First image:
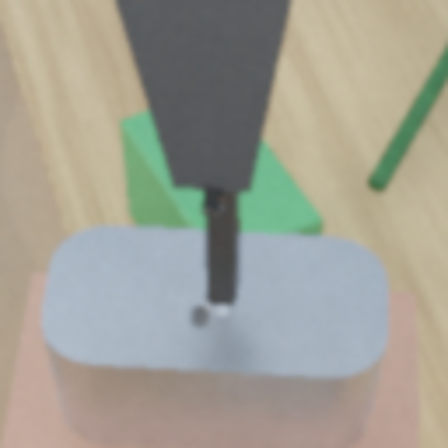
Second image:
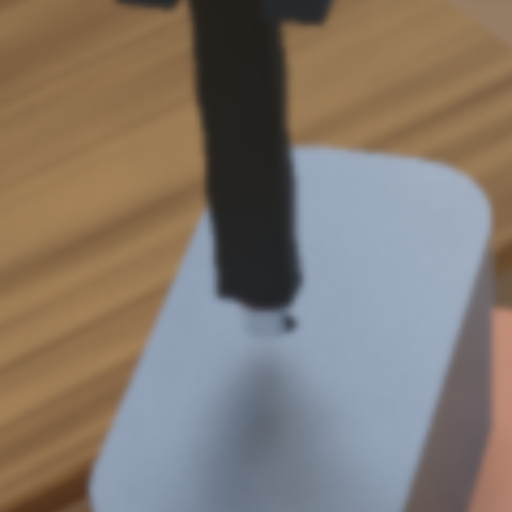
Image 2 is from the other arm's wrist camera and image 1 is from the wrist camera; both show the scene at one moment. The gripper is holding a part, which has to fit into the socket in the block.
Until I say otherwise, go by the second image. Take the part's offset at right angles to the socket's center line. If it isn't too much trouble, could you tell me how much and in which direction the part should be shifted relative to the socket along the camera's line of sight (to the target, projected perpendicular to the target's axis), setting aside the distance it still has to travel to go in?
3.3 mm away from the camera
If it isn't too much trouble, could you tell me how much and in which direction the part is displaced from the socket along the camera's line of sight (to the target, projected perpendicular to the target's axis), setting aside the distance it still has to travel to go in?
3.3 mm toward the camera
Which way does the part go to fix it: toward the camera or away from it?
Away from the camera, 3.3 mm.
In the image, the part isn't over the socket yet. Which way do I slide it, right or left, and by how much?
Right, 0.8 mm
